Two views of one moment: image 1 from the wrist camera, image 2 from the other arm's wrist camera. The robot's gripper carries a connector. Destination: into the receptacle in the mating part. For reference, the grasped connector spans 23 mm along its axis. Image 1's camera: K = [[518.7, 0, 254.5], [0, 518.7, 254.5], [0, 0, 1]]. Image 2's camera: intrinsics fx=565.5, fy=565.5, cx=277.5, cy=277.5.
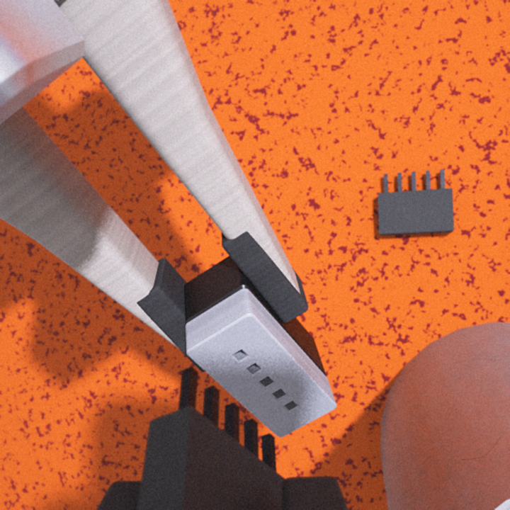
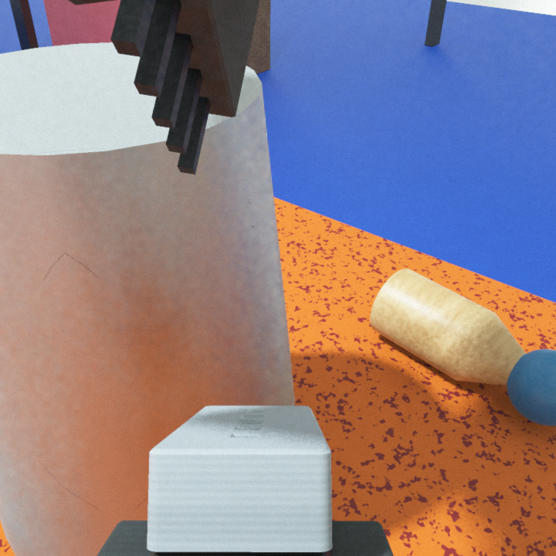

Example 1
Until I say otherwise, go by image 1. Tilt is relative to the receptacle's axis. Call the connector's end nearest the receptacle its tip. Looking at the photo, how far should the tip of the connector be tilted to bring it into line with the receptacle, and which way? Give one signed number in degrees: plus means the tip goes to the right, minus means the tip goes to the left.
-8°
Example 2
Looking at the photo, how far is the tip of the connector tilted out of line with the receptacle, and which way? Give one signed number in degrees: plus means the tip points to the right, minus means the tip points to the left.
8°
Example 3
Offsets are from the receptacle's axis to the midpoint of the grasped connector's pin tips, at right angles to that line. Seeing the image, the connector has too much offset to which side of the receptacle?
The left
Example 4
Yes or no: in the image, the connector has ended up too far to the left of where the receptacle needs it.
Yes
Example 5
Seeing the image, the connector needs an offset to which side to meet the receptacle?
The right
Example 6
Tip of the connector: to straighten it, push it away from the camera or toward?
Away
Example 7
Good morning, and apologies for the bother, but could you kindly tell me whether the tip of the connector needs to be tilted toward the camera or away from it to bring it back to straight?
Away
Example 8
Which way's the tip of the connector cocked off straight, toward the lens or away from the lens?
Toward
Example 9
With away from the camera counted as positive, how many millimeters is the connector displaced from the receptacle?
-25.7 mm
